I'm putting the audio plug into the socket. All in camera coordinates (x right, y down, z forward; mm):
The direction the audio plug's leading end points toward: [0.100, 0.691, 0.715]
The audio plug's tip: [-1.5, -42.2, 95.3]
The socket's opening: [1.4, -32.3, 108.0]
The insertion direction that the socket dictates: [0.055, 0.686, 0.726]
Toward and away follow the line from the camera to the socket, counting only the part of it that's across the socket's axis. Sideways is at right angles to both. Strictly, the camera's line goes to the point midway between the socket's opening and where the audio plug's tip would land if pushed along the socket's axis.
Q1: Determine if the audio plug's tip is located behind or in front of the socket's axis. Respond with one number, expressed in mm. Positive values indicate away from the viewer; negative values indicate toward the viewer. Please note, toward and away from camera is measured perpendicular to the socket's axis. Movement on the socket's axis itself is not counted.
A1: -1.5
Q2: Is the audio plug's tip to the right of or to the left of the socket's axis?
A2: Left
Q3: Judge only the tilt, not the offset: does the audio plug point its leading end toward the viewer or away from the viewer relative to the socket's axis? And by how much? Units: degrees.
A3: Toward, 1°
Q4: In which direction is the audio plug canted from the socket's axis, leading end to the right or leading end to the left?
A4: Right
